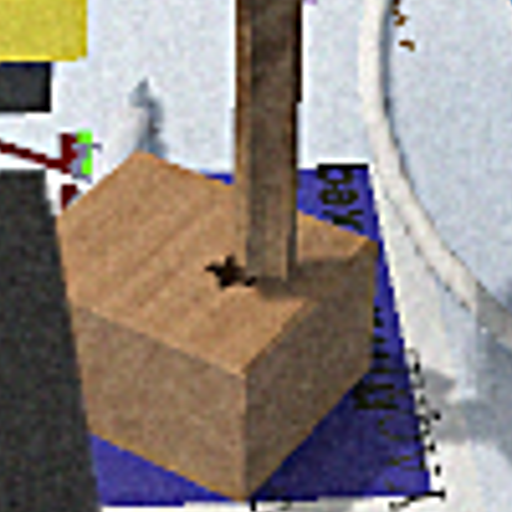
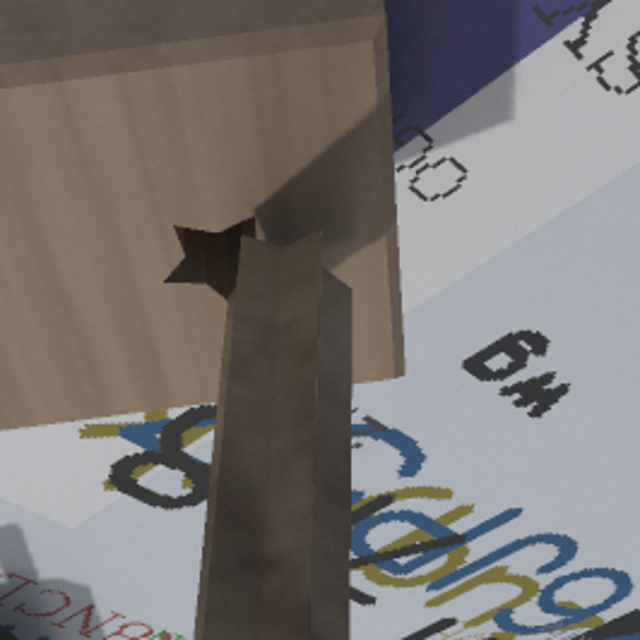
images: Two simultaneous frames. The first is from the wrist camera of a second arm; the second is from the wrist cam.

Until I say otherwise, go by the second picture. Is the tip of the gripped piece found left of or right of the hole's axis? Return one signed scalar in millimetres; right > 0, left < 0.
4.9
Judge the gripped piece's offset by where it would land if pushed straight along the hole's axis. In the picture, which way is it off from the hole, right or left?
right
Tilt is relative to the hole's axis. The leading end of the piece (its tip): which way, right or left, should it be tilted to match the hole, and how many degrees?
Left, 7°
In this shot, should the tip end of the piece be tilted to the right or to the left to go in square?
It should be tilted to the left.
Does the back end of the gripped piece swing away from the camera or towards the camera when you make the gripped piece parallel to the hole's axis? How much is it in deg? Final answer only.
10° away
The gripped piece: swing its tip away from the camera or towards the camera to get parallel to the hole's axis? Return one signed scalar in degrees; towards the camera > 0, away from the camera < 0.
10
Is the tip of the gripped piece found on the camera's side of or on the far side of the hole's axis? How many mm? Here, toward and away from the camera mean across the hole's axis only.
0.6 mm to the camera's side
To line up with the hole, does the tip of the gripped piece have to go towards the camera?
No
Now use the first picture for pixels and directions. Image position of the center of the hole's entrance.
[236, 272]
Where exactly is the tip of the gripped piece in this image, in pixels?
[264, 266]
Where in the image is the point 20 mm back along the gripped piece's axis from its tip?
[267, 145]
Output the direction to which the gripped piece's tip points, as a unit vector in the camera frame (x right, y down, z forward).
[0.01, 0.93, 0.36]
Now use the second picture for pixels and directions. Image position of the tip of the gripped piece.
[287, 276]
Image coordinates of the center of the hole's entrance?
[223, 259]
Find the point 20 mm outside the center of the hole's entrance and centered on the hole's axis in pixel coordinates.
[241, 465]
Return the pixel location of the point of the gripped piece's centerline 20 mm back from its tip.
[277, 458]
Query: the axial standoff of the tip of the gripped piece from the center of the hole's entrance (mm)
3.0
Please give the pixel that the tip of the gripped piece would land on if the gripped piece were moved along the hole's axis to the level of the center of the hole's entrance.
[284, 248]
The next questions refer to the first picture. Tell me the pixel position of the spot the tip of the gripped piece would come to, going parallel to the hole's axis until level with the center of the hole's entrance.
[264, 281]
